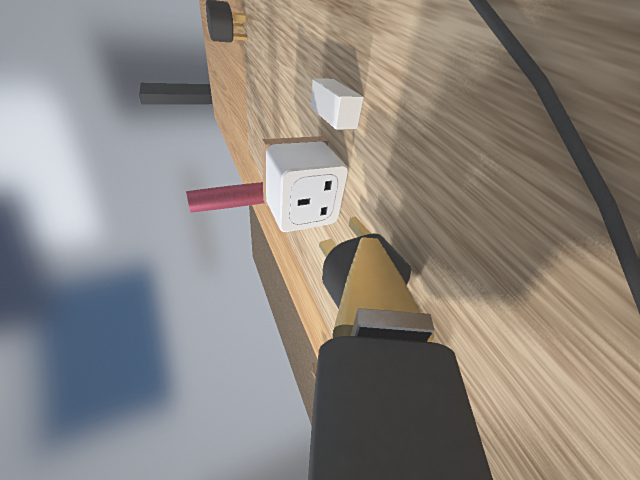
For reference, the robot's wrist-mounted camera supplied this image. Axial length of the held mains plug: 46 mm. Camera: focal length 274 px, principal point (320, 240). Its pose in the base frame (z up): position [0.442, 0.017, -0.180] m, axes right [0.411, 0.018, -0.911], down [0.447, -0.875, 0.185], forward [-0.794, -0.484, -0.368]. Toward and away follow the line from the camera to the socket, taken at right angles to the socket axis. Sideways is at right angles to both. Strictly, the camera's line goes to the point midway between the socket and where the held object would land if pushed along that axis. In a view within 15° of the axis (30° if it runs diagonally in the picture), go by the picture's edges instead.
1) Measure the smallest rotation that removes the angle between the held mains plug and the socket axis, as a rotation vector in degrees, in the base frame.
[-1, -2, -2]

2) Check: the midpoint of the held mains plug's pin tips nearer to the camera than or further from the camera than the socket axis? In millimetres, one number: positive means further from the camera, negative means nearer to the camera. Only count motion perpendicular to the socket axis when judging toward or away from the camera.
-1.4

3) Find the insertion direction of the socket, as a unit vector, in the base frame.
[-0.97, 0.25, 0.00]

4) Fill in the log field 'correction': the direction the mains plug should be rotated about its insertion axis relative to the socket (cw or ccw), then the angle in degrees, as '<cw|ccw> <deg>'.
cw 4

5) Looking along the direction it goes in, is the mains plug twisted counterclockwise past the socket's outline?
Yes.

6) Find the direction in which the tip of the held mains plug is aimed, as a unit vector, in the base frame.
[-0.97, 0.22, 0.04]
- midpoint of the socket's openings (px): (313, 200)
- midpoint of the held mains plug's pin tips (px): (336, 238)
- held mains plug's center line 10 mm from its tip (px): (344, 249)
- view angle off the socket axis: 42 degrees
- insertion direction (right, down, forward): [-0.39, -0.66, 0.64]
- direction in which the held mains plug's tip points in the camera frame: [-0.43, -0.62, 0.65]
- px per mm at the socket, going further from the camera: 1.1
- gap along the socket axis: 40.9 mm
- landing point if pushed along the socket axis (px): (310, 200)
